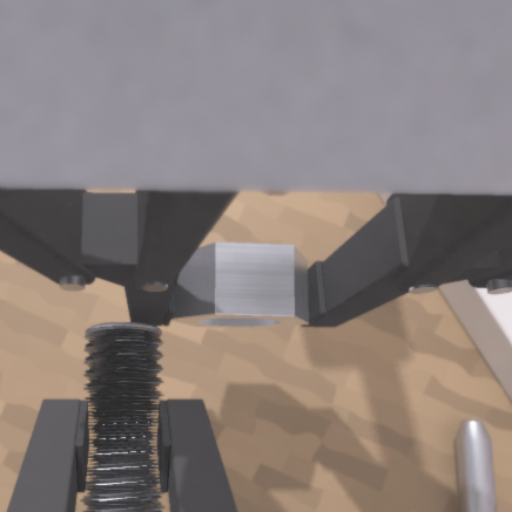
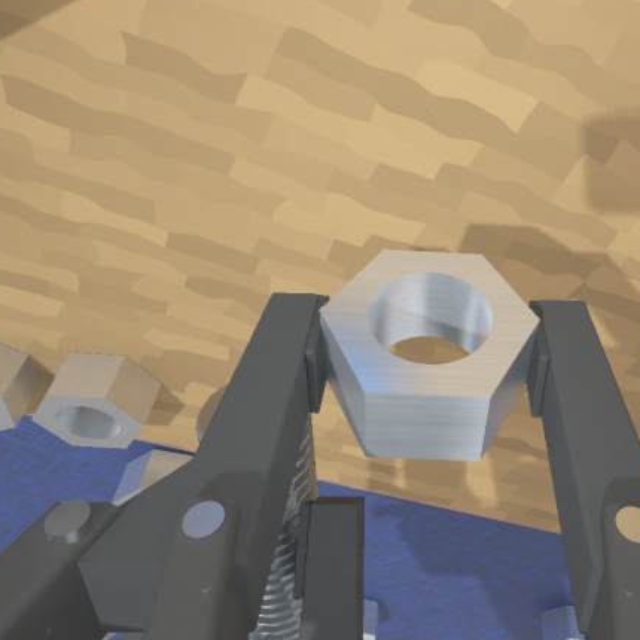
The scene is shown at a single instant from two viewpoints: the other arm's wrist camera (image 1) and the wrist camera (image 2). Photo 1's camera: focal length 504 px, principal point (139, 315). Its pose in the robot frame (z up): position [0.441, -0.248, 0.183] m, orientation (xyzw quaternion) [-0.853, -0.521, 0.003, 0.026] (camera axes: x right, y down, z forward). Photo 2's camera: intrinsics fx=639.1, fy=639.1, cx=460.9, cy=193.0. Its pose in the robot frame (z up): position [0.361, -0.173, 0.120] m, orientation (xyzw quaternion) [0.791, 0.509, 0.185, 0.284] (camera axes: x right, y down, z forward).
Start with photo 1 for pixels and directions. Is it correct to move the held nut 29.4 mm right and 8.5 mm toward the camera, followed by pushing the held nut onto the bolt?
Not yet. That move goes the wrong way. Swing the held nut's rear end 2.3 degrees left and 7.2 degrees away from the camera, pivoting on its leading end. Move the held nut 29.4 mm left and 8.5 mm toward the camera. Then push it straight on.
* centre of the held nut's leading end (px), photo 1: (239, 322)
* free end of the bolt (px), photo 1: (123, 330)
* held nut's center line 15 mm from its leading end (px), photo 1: (239, 266)
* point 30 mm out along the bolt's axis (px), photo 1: (124, 219)
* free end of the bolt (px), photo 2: (254, 410)
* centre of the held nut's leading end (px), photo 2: (426, 379)
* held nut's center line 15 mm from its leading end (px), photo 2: (430, 323)
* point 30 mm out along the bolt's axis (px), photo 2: (234, 271)
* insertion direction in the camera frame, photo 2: [-0.05, 0.88, 0.47]
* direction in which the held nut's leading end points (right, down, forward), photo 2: [-0.08, 0.81, 0.58]
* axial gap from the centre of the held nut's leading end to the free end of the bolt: 3.3 mm
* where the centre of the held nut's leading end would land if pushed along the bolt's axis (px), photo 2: (425, 393)
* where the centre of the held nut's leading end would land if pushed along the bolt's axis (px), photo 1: (239, 334)
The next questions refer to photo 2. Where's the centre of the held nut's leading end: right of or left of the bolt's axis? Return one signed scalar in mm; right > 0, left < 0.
30.6
